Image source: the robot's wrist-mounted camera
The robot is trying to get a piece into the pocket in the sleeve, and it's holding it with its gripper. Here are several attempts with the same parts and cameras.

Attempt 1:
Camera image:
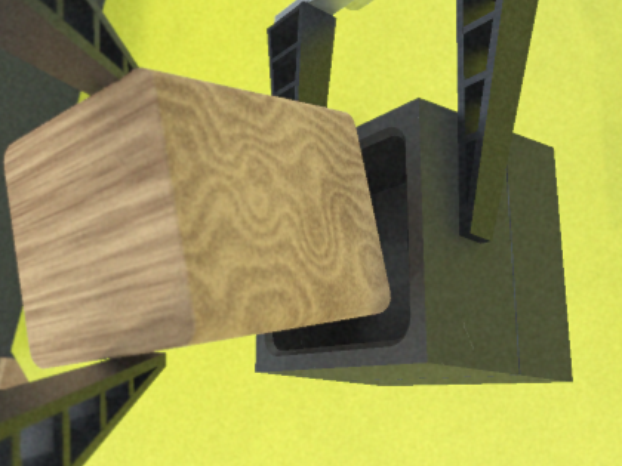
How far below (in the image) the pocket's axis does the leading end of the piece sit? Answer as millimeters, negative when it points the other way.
-2.9
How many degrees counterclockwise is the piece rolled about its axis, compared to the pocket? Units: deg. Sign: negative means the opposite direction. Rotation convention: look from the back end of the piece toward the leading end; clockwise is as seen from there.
2
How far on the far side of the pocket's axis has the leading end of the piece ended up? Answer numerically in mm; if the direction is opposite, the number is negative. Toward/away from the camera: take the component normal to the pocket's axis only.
3.9
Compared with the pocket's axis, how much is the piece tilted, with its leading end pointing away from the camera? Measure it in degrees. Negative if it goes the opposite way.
19
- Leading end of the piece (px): (287, 230)
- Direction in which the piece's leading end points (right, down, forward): [0.72, -0.03, 0.69]

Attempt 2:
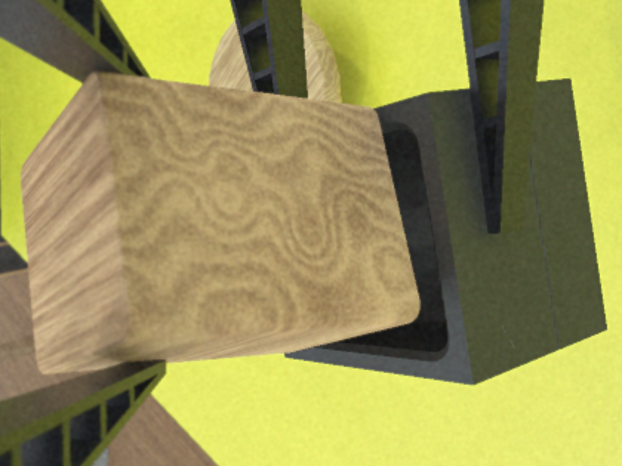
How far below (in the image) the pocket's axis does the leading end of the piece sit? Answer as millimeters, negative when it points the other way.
-3.6
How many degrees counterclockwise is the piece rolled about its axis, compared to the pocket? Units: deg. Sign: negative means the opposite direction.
14
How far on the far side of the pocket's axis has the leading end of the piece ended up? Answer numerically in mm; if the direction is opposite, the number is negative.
0.1
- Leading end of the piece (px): (323, 239)
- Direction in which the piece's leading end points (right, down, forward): [0.88, 0.00, 0.47]

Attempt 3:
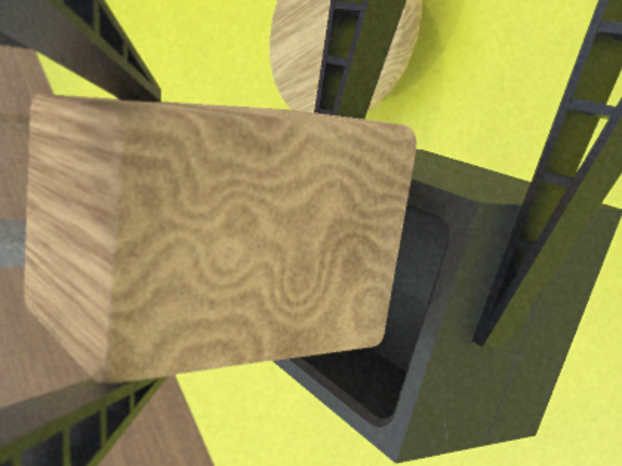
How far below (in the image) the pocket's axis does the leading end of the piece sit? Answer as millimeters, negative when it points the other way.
-18.8
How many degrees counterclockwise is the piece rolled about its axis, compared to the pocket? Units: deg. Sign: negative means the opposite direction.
6
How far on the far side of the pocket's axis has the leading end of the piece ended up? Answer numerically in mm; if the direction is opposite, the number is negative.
-2.5
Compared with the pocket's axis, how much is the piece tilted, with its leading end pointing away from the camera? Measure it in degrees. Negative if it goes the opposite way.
0
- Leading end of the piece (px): (323, 219)
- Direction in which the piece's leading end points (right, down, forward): [0.89, -0.04, 0.46]

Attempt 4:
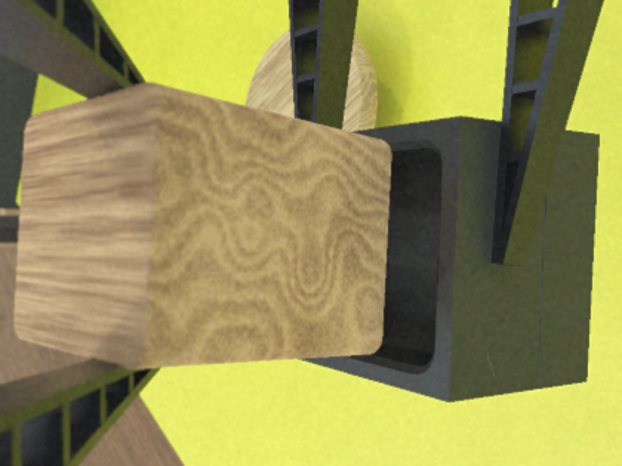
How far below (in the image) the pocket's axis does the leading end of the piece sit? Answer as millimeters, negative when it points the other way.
-2.3
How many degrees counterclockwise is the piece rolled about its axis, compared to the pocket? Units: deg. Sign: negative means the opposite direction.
2
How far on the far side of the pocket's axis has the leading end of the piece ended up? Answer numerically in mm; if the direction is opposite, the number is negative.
5.8
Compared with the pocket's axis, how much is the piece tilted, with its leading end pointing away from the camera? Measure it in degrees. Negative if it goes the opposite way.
10
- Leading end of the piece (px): (302, 245)
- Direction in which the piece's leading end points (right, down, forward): [0.79, 0.05, 0.61]

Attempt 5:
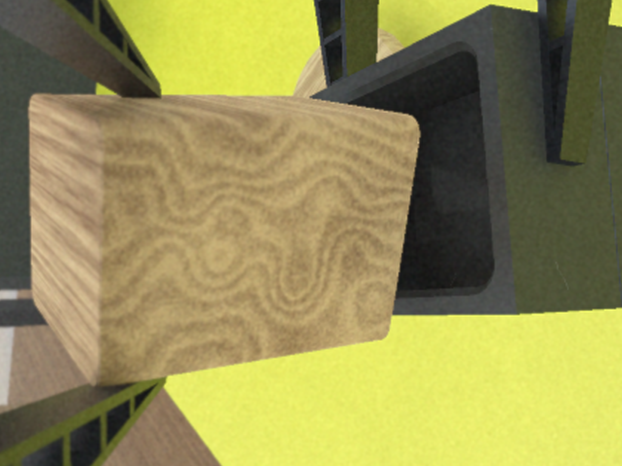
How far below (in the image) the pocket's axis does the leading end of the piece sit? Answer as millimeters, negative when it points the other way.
7.0
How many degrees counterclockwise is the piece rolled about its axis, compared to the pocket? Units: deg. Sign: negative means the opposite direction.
-22
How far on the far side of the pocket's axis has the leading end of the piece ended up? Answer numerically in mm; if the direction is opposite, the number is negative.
6.3
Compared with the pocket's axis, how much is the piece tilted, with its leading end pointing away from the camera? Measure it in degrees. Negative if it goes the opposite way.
1
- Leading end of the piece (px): (331, 209)
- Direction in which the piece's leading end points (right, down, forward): [0.92, -0.09, 0.39]
